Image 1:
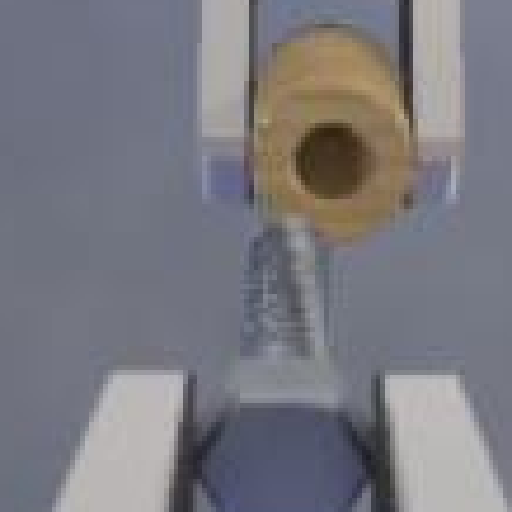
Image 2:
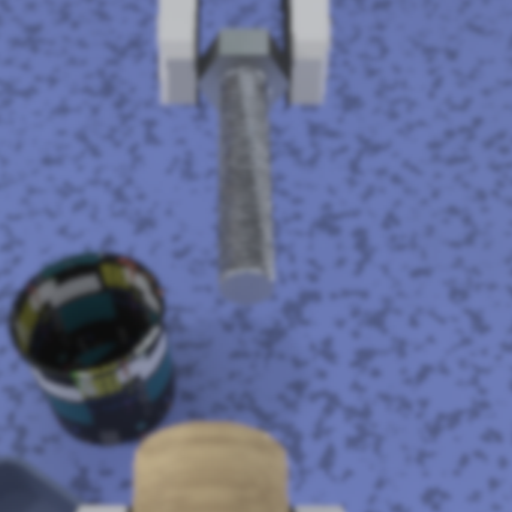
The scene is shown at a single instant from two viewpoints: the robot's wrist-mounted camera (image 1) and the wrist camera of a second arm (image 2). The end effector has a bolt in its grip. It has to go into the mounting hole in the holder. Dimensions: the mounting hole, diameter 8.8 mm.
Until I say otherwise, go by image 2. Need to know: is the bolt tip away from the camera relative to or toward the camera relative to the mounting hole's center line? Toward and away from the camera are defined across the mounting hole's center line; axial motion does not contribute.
Away

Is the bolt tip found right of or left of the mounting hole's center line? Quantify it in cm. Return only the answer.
0.48 cm right

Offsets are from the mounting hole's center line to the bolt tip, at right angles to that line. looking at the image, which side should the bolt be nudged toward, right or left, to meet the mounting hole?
left
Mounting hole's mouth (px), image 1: (332, 164)
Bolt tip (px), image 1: (288, 252)
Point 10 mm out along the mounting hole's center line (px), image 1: (334, 192)
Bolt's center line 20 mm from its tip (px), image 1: (286, 331)
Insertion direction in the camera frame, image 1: [-0.01, -0.30, 0.95]
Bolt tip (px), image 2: (246, 288)
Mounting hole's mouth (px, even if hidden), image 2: (210, 458)
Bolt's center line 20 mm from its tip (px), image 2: (244, 180)
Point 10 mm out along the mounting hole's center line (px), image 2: (210, 389)
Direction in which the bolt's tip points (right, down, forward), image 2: [-0.01, 0.82, -0.57]
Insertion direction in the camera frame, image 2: [0.00, 0.83, -0.56]
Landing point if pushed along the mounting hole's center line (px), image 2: (250, 462)
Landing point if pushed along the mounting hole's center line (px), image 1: (289, 172)

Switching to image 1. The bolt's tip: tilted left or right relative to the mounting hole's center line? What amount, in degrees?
0.4° right
